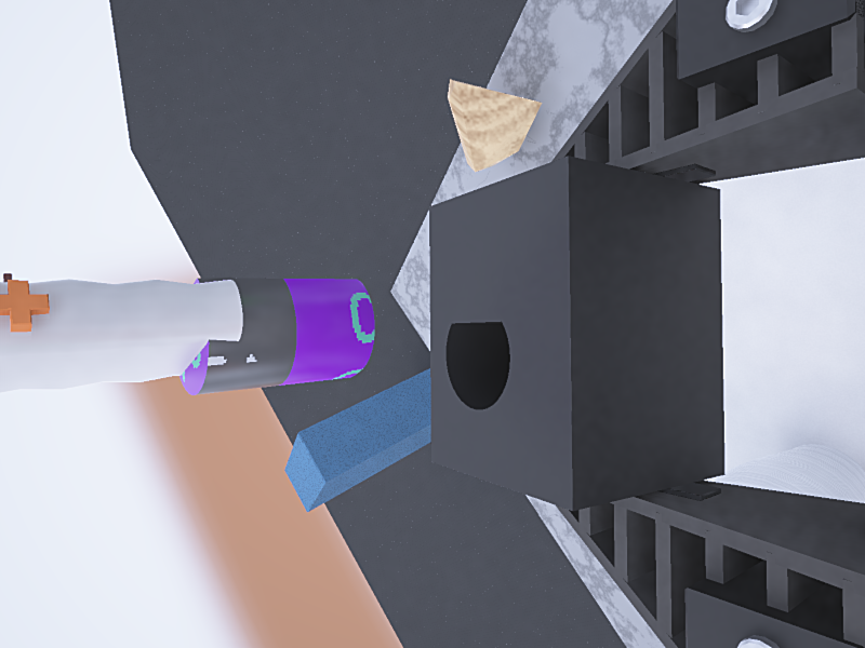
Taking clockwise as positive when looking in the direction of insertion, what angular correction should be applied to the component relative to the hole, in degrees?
20°
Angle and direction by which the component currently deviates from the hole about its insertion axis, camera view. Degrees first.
20° counterclockwise
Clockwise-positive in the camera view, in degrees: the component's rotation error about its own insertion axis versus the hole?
-20°
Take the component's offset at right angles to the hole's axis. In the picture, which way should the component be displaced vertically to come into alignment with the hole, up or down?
Down
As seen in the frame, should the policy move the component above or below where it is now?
Below
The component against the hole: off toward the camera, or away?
away
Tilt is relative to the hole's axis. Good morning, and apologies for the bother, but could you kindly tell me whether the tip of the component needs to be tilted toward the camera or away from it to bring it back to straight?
Toward
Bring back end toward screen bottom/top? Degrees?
Toward screen top, 3°
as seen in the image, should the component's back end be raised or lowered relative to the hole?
it should be raised.
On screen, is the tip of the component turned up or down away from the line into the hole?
up
